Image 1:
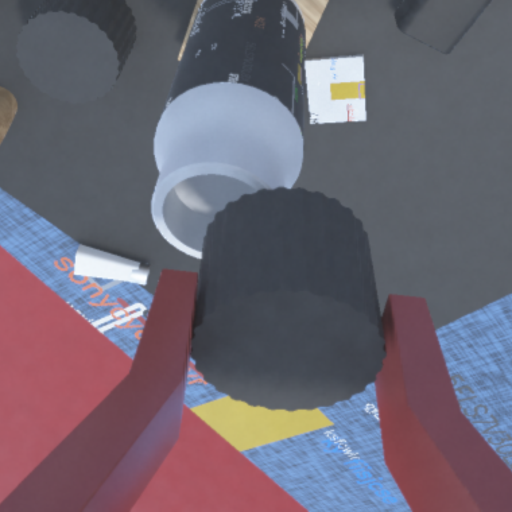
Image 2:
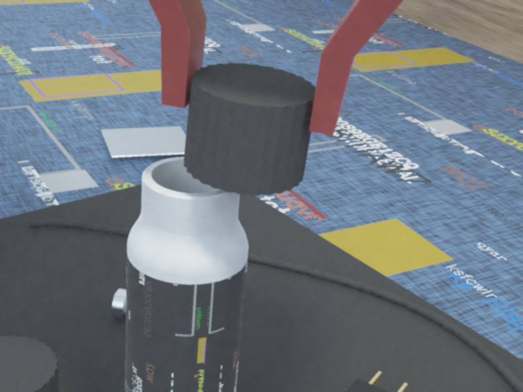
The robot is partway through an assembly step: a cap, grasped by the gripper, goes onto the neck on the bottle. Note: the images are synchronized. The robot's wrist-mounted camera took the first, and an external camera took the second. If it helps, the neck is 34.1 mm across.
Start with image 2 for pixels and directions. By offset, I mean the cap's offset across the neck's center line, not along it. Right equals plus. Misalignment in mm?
17.5 mm
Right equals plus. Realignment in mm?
-17.5 mm
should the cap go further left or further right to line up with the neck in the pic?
further left
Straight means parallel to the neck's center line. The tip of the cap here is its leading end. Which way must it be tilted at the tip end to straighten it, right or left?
right
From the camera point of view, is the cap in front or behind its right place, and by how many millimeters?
In front, 5.3 mm
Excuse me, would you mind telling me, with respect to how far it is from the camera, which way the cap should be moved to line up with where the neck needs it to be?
Farther from the camera
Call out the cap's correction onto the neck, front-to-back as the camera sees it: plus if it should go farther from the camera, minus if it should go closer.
+5.3 mm
